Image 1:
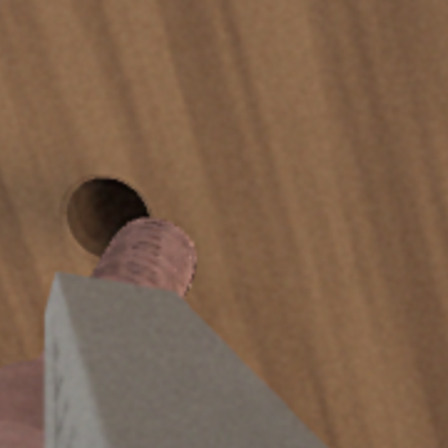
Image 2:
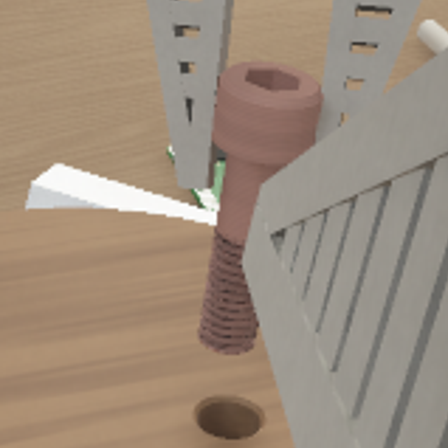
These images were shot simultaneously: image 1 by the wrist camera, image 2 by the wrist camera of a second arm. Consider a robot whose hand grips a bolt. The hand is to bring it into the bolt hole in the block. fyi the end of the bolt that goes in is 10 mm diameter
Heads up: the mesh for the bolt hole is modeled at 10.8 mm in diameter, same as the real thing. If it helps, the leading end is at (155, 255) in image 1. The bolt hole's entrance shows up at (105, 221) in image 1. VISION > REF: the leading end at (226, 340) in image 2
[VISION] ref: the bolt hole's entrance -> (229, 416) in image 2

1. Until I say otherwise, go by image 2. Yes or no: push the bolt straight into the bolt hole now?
No. Swing the bolt's back end 3° to the left and 2° nearer to the camera, pivoting on its leading end. Shift the bolt 2.1 mm to the right and 8.5 mm nearer to the camera. Then slide it straight in.
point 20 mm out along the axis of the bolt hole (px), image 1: (46, 289)
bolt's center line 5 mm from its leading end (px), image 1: (143, 276)
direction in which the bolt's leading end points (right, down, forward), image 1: [0.32, -0.45, 0.83]
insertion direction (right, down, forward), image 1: [0.35, -0.39, 0.85]
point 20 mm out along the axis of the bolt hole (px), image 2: (242, 312)
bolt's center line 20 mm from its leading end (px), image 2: (246, 229)
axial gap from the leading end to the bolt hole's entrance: 9.2 mm
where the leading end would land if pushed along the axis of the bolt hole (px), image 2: (220, 386)
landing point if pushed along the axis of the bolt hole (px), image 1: (175, 225)
